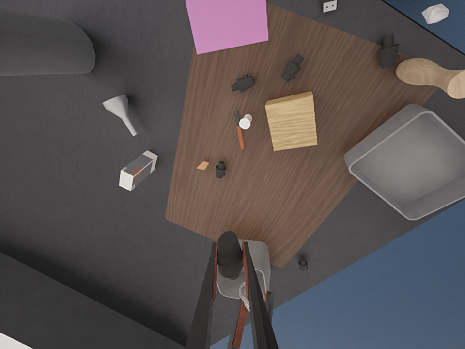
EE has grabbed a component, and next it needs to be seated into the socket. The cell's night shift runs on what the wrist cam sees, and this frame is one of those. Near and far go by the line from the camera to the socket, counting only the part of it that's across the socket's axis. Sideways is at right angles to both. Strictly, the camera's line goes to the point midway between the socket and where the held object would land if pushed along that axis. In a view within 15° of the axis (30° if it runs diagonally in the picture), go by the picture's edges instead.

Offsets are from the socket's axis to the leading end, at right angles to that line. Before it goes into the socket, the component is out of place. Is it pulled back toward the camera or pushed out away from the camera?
Pushed out

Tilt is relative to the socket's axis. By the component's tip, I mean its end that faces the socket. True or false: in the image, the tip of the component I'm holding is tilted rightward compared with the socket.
False

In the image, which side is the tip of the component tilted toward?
Left

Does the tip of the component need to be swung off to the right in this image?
Yes.
